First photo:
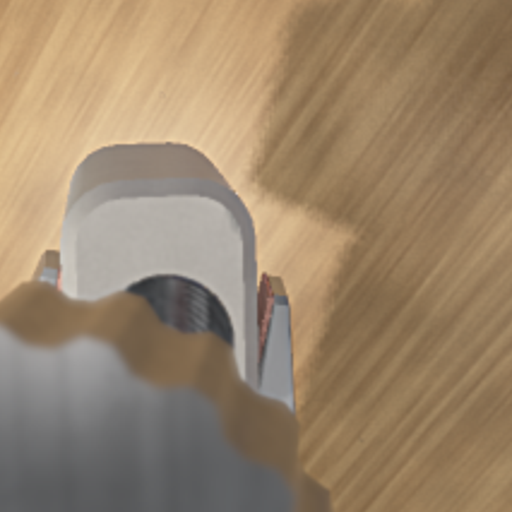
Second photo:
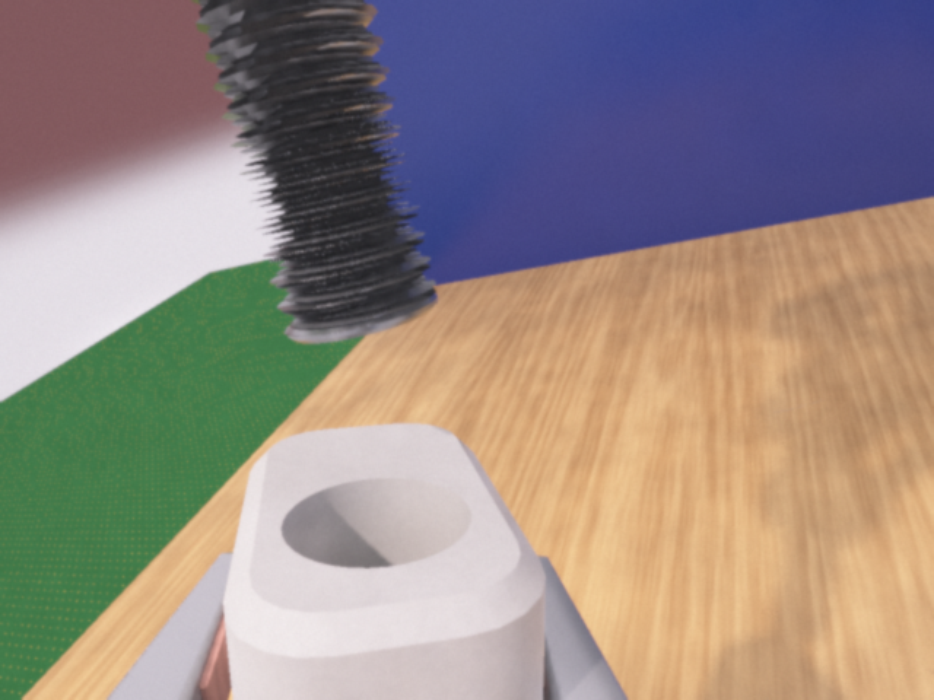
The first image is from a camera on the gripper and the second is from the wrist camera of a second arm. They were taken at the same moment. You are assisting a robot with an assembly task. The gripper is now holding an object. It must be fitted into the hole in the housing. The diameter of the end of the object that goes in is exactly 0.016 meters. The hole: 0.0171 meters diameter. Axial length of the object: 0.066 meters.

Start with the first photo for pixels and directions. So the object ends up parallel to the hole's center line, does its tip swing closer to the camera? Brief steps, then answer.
Tip at (169, 337)
30 mm back along its center line: (123, 427)
If it were straight, that would be at (189, 428)
The difference has a component of 11.9 px closer to the camera
At about 10.47 px/mm, that's 11.9 / 10.47 = 1.1 mm
Its back end leans asin(1.1 / 30) = 2° that way, so its tip points farther from the camera
So: yes
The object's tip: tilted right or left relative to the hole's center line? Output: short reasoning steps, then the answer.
Tip at (169, 337)
30 mm back along its center line: (123, 427)
If it were straight, that would be at (189, 428)
The difference has a component of 64.7 px left
At about 11.01 px/mm, that's 64.7 / 11.01 = 5.9 mm
Its back end leans asin(5.9 / 30) = 11° that way, so its tip points right
So: right
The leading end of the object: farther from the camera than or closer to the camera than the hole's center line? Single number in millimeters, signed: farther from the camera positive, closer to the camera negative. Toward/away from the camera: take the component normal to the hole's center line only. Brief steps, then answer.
The first photo: tip at (169, 337), hole at (162, 380)
The second photo: tip at (364, 320), hole at (377, 517)
Let g be the gap along the axis, d the offset away from the first photo's camera, and s the offset to the right in the first photo
s ≈ 1.9 mm
In the first photo it looks -4.8 mm out along the axis: 0.32 g + 0.95 d - 0.02 s = -4.8
In the second photo it looks 19.4 mm out along the axis: 0.89 g - 0.44 d + 0.1 s = 19.4
Solving: g = 16.4 mm, d = -10.5 mm
So: -10.5
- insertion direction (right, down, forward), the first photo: [-0.04, -0.17, 0.98]
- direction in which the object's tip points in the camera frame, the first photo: [0.16, -0.17, 0.97]
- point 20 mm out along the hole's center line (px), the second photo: (369, 300)
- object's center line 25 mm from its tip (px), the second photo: (298, 57)
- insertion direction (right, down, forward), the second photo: [0.01, 0.97, 0.23]
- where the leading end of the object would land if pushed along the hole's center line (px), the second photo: (371, 470)
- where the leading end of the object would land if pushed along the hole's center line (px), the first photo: (161, 302)
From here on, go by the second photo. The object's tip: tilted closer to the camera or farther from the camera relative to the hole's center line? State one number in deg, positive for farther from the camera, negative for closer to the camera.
0
